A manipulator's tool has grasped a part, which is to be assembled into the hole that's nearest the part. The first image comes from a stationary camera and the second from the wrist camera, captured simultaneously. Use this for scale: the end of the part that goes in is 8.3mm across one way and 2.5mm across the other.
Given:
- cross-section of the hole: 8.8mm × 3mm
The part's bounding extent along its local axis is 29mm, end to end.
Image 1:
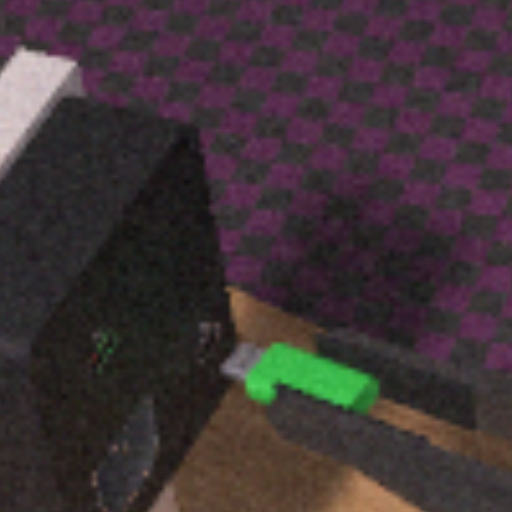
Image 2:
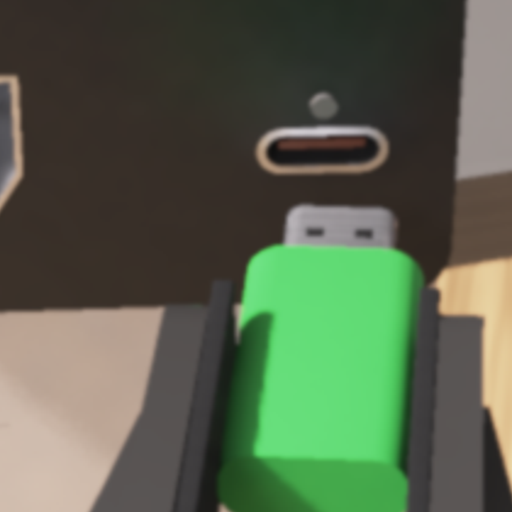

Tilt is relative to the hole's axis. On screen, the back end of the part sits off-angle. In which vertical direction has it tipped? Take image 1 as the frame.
Down

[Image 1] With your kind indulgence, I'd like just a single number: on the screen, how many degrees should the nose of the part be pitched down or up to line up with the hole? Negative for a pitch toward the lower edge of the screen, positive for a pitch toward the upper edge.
-5°

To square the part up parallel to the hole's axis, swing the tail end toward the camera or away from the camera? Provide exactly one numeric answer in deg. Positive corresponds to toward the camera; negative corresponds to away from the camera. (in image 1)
-6

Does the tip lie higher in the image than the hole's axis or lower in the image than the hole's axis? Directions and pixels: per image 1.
lower

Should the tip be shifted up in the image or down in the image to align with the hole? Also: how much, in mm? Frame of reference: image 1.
up, 1.4 mm

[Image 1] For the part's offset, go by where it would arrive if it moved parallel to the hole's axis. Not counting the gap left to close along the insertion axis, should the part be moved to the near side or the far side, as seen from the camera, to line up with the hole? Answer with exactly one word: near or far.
near

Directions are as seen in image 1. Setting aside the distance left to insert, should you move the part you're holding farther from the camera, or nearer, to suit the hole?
Nearer

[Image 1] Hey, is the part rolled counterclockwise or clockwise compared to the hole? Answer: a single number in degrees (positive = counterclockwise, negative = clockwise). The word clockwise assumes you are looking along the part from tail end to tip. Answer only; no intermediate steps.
2
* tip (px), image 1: (233, 358)
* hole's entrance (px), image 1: (208, 343)
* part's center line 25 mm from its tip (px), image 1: (342, 399)
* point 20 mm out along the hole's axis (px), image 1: (303, 368)
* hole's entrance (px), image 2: (322, 150)
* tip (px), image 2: (342, 218)
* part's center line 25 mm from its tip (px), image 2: (317, 449)
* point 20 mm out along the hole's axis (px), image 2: (341, 326)
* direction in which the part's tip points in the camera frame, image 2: [0.05, -0.50, 0.86]
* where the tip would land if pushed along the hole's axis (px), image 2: (338, 185)
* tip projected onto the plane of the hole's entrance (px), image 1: (214, 353)

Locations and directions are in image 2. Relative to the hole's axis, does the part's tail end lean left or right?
left

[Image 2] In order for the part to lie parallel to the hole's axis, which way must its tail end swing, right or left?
right
